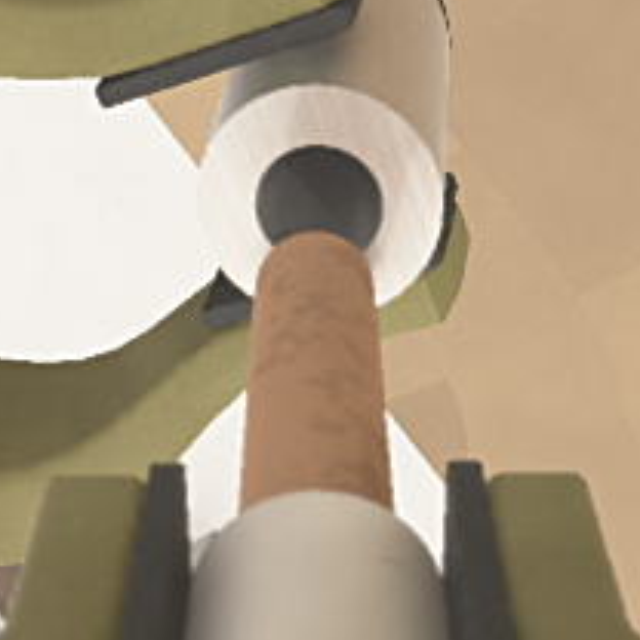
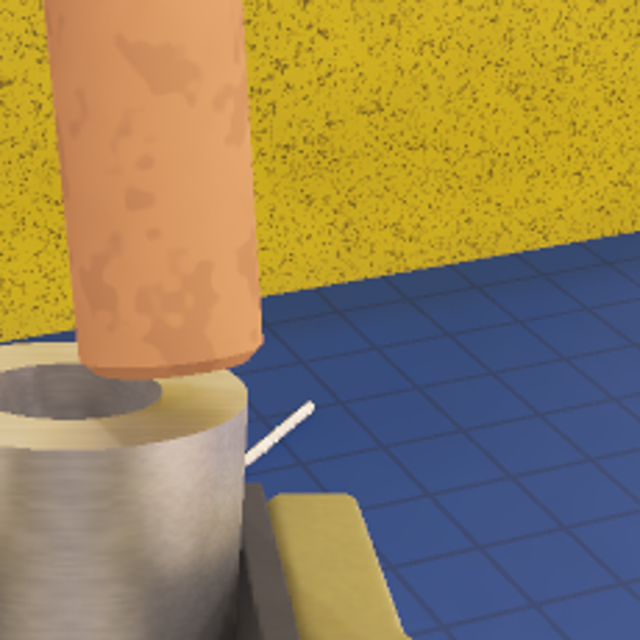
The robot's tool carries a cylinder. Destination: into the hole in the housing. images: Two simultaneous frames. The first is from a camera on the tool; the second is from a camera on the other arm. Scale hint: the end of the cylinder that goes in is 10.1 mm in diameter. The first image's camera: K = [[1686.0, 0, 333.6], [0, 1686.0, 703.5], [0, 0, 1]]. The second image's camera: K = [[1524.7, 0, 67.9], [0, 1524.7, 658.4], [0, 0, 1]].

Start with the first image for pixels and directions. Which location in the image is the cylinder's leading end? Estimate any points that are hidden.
[314, 287]
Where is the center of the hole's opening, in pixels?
[319, 207]
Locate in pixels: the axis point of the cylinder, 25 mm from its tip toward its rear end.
[315, 409]
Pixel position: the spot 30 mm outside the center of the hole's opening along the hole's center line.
[287, 399]
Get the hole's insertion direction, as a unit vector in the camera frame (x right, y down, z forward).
[0.07, -0.67, 0.74]
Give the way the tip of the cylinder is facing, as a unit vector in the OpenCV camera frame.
[-0.01, -0.56, 0.83]
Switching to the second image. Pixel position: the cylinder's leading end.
[171, 364]
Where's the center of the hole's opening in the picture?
[68, 390]
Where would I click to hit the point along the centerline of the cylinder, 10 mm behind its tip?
[156, 175]
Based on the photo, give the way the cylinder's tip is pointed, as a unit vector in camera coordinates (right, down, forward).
[0.10, 0.94, 0.34]
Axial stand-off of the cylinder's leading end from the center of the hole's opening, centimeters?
0.22 cm
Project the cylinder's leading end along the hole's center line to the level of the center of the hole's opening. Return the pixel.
[170, 403]
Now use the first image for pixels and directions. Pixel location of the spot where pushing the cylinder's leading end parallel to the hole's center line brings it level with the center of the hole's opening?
[316, 275]
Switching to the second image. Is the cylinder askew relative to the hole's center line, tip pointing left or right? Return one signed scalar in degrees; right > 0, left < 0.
+6
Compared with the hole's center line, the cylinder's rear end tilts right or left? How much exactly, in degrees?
6° left
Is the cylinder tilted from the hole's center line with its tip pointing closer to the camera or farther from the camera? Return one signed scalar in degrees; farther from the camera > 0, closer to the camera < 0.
-7
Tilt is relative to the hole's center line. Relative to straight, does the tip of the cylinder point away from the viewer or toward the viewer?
toward
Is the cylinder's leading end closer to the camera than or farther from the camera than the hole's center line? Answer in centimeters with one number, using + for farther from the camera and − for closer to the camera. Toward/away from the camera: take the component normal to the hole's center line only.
-0.22
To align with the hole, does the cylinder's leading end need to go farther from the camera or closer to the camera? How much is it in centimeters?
0.22 cm farther
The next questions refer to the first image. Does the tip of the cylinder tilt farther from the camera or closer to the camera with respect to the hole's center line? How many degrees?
9° farther
